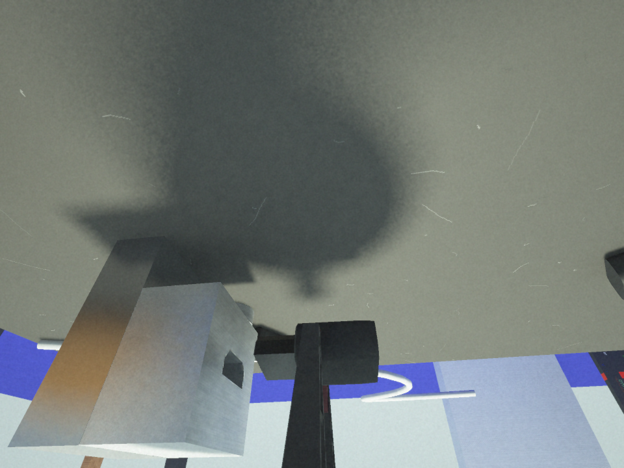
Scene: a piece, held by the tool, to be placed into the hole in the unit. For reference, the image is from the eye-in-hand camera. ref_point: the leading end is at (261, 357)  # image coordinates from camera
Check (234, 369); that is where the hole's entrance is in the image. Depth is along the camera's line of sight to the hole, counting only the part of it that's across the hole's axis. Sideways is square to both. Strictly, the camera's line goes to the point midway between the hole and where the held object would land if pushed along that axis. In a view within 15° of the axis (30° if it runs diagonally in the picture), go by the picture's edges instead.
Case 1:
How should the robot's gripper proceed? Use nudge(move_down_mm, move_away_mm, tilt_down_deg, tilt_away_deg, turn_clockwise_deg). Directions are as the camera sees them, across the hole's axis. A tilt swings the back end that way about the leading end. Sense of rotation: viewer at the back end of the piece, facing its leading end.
nudge(3.6, -0.4, -1, -1, -9)
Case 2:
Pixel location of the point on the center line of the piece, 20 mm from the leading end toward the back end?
(314, 354)
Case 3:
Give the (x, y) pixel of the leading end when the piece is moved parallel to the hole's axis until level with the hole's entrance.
(235, 358)
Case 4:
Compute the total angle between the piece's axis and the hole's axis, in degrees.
1
